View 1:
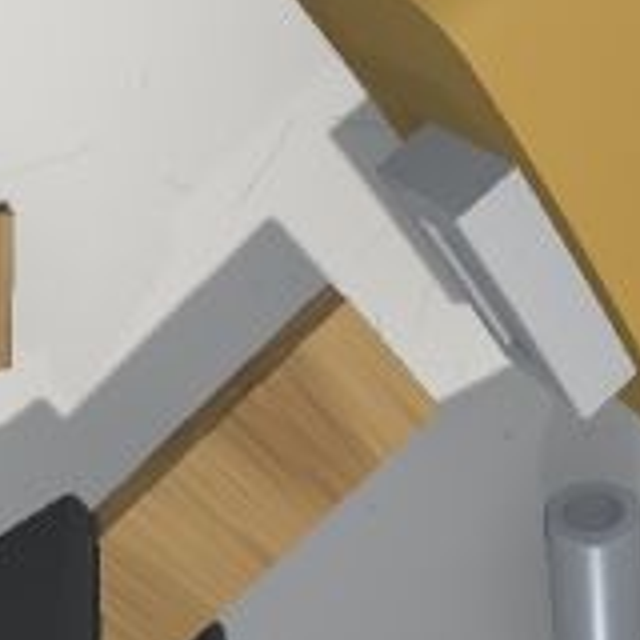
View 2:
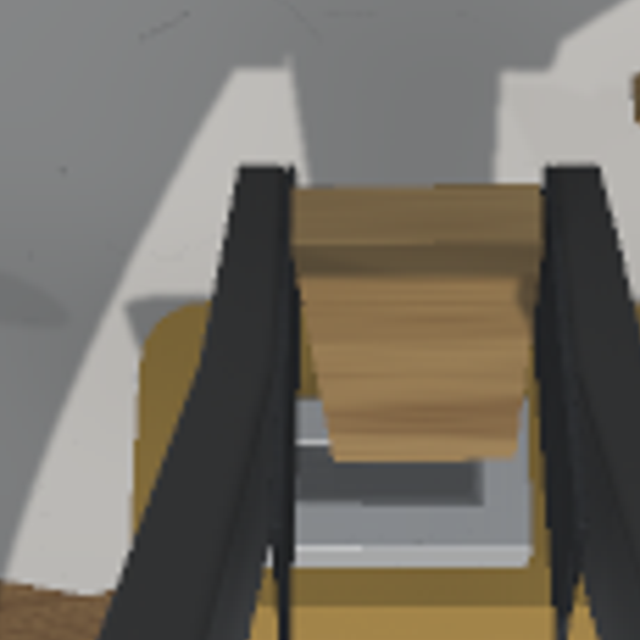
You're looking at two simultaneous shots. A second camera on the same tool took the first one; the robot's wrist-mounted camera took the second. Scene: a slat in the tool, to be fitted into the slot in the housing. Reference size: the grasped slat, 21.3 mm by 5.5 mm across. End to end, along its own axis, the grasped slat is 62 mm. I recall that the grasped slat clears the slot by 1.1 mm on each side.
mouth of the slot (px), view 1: [482, 296]
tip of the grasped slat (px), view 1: [386, 346]
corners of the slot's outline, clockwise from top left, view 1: [422, 220], [454, 241], [538, 369], [507, 344]
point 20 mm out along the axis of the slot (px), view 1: [365, 402]
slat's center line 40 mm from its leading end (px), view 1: [152, 569]
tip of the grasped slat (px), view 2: [424, 439]
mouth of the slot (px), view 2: [387, 472]
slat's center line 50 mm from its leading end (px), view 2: [418, 268]
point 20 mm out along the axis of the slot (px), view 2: [389, 422]
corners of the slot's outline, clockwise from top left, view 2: [294, 443], [480, 444], [481, 502], [293, 501]
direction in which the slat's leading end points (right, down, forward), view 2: [0.04, 0.42, 0.91]
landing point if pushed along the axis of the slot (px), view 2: [420, 472]
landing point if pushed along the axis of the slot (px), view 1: [467, 273]

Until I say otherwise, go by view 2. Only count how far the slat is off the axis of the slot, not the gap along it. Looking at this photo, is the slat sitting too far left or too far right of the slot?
It's sitting too far right.

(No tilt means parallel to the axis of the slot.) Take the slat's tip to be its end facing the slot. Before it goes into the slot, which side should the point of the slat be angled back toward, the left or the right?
It should be angled back toward the left.

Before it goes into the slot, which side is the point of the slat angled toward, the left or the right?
It's angled toward the right.

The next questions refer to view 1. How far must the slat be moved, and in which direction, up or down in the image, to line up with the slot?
3.3 mm down

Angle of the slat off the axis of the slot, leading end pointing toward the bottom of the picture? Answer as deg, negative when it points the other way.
-2
